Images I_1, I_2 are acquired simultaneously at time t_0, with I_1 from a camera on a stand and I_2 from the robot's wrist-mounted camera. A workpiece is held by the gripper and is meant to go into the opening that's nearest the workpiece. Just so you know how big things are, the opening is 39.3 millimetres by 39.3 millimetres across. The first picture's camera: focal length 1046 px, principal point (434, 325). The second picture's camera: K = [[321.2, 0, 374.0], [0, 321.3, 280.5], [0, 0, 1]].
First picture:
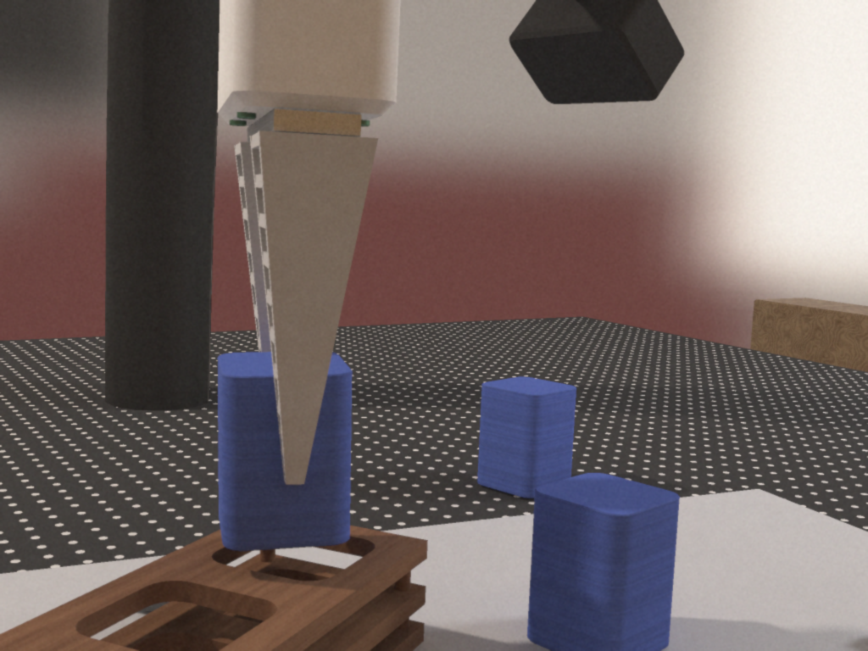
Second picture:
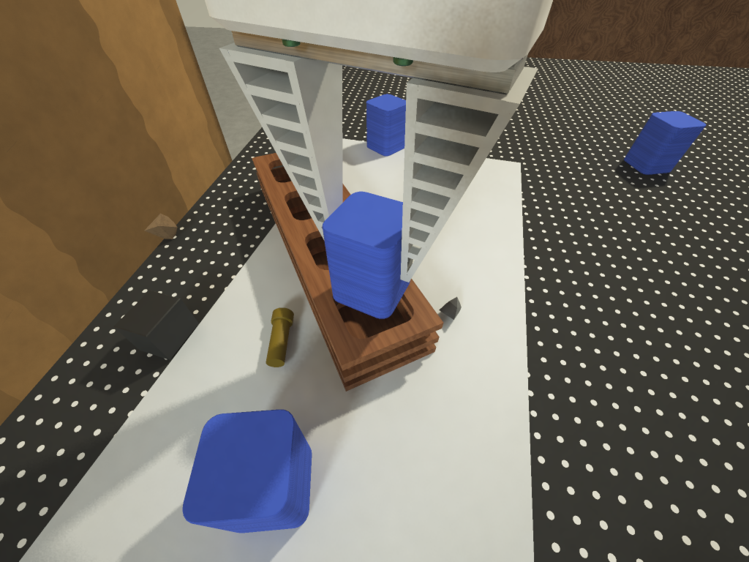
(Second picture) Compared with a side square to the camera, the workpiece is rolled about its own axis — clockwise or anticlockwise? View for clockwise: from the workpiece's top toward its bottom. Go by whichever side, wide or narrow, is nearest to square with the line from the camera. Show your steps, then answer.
Across its bottom, its midline runs from (344, 277) to (401, 298)
Square to the camera, that would run from (340, 288) to (403, 287)
So it's rolled about 28° clockwise
So: Clockwise
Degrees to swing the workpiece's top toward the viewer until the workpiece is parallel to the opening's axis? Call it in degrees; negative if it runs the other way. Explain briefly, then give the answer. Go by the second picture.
Bottom at (372, 287)
30 mm back along its center line: (371, 248)
If it were straight, that would be at (372, 249)
The difference has a component of 1.1 px away from the viewer
At about 1.39 px/mm, that's 1.1 / 1.39 = 0.8 mm
Its top leans asin(0.8 / 30) = 2° that way, so its bottom points toward the viewer
So: 2
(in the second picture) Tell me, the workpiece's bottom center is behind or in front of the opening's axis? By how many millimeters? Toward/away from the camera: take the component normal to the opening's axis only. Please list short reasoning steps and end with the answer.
The second picture: bottom at (372, 287), opening at (372, 303)
The first picture: bottom at (282, 526), opening at (295, 550)
Let g be the gap along the axis, d the offset away from the second picture's camera, and s the offset to the right in the second picture
s ≈ -0.1 mm
In the second picture it looks 8.7 mm out along the axis: 0.6 g + 0.8 d = 8.7
In the first picture it looks 6.8 mm out along the axis: 0.94 g - 0.19 d + 0.28 s = 6.8
Solving: g = 8.2 mm, d = 4.7 mm
So: 4.7 mm behind
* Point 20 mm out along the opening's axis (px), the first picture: (296, 485)
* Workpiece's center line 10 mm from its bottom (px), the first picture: (282, 493)
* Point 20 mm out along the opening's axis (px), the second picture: (372, 280)
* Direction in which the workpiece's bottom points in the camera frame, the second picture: [0.00, 0.67, 0.74]
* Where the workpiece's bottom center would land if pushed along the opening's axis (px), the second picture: (372, 296)
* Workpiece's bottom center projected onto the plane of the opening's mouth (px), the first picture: (282, 554)
